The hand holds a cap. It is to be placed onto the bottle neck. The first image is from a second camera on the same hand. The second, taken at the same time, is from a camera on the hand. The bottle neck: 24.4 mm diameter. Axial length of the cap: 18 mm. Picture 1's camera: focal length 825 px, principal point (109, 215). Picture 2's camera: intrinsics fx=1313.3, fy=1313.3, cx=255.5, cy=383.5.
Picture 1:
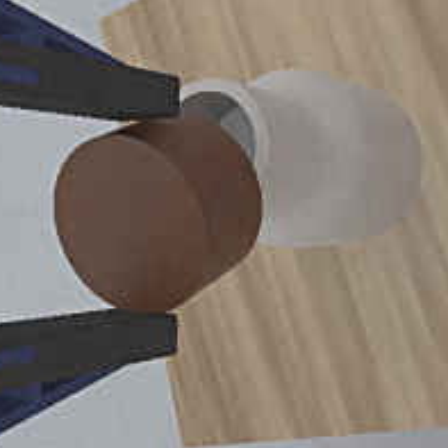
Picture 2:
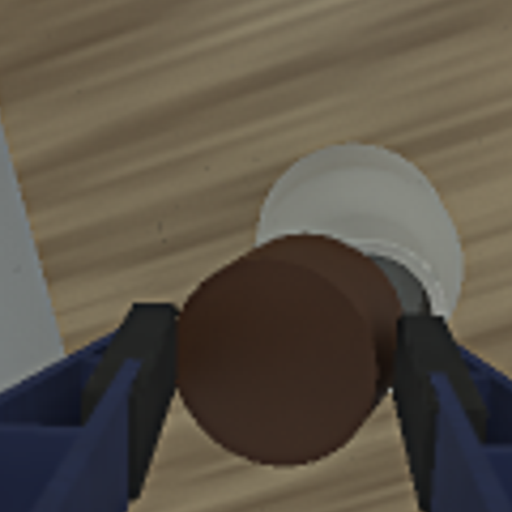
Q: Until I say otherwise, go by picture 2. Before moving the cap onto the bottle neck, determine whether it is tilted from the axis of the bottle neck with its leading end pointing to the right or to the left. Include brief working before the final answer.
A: Leading end at (310, 331)
10 mm back along its center line: (289, 349)
If it were straight, that would be at (310, 351)
The difference has a component of 21.3 px to the left
At about 7.3 px/mm, that's 21.3 / 7.3 = 2.9 mm
Its tail end leans asin(2.9 / 10) = 17° that way, so its leading end points to the right
Answer: right
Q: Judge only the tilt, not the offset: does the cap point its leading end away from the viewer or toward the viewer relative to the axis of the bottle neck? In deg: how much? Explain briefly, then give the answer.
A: Leading end at (310, 331)
10 mm back along its center line: (289, 349)
If it were straight, that would be at (310, 351)
The difference has a component of 2.2 px toward the viewer
At about 7.0 px/mm, that's 2.2 / 7.0 = 0.3 mm
Its tail end leans asin(0.3 / 10) = 2° that way, so its leading end points away from the viewer
Answer: 2° away
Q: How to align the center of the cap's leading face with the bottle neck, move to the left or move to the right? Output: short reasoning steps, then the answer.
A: Leading end at (310, 331), bottle neck at (365, 320)
Gap along the axis ≈ 6.1 mm
Pushed straight on, it lands at (310, 319)
Its miss has a component of 54.8 px to the left
Scale that way ≈ 6.76 px/mm
Offset = 54.8 / 6.76 = 8.1 mm
Answer: right
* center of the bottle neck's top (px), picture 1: (204, 148)
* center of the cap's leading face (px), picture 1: (186, 195)
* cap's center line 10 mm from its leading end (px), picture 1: (152, 212)
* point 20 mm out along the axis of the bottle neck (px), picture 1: (134, 140)
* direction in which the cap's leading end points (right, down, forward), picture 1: [0.60, -0.29, 0.75]
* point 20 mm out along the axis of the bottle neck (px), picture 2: (371, 359)
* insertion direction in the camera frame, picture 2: [0.04, -0.31, 0.95]
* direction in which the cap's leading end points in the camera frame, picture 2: [0.33, -0.29, 0.90]
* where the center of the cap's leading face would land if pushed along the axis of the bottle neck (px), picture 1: (205, 196)
